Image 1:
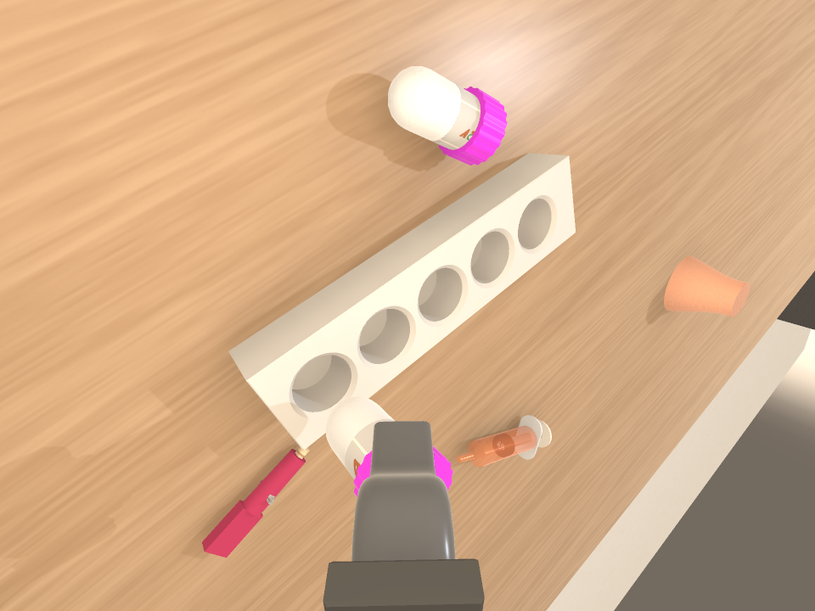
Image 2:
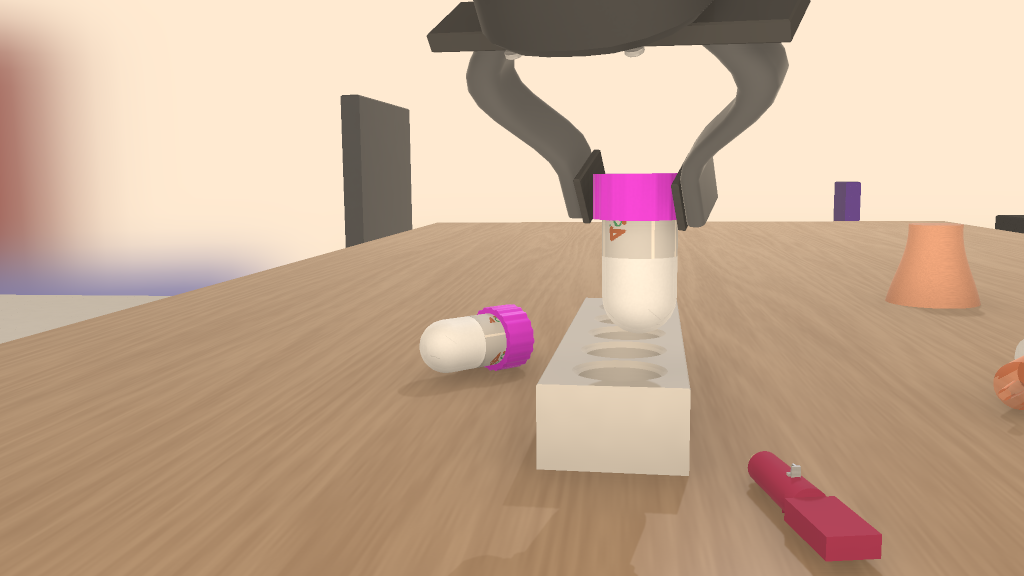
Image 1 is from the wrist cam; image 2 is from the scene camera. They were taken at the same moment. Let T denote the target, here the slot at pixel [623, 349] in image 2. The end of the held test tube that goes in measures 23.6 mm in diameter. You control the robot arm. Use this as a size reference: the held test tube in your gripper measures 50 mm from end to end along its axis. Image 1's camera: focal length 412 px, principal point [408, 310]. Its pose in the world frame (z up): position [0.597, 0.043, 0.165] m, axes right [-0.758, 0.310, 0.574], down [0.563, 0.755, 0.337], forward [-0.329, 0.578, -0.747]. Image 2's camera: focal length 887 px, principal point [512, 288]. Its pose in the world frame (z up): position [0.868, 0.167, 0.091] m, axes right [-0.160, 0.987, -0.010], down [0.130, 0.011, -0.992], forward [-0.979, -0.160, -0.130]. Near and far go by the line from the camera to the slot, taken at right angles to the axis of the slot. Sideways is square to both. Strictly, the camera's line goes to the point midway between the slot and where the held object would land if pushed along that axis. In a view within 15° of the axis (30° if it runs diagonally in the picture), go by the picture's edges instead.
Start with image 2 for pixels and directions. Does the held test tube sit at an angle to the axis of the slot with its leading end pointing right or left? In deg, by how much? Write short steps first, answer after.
Leading end at [638, 332]
50 mm back along its center line: [640, 174]
If it were straight, that would be at [640, 174]
The difference has a component of 0.0 px right
At about 3.23 px/mm, that's 0.0 / 3.23 = 0.0 mm
Its rear end leans asin(0.0 / 50) = 0° that way
Answer: 0°
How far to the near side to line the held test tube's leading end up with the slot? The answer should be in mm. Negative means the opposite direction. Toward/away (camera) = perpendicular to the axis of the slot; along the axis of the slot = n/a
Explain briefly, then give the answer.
Image 2: leading end at [638, 332], slot at [623, 349]
Image 1: leading end at [343, 412], slot at [388, 338]
Let g be the gap along the axis, d the offset away from image 2's camera, and s the offset to the right in image 2
s ≈ 5.1 mm
In image 2 it looks 5.6 mm out along the axis: 0.98 g + 0.2 d = 5.6
In image 1 it looks 34.6 mm across the axis (down is positive): -0.94 d + 0.35 s = 34.6
Solving: g = 12.8 mm, d = -34.9 mm
Answer: -34.9
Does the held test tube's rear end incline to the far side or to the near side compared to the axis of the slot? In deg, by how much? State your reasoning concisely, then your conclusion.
If it were straight, the held test tube would be seen about 80° from end-on
It's seen about 80° from end-on
Its rear end leans 80 - 80 = 0°
Answer: 0°
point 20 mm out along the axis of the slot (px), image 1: [414, 357]
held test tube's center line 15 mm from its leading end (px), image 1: [361, 433]
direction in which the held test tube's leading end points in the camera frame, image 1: [-0.57, -0.34, 0.75]
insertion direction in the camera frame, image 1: [-0.57, -0.34, 0.75]
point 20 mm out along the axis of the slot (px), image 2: [623, 294]
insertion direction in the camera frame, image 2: [0.01, 0.99, 0.13]
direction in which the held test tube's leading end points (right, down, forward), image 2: [0.01, 0.99, 0.13]
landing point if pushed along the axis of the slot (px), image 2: [638, 371]
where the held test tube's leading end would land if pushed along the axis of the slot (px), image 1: [329, 396]
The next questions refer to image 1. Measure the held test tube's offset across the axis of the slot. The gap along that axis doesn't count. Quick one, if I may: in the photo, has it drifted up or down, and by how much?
Down, 35.3 mm
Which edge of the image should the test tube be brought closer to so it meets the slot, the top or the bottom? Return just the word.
top
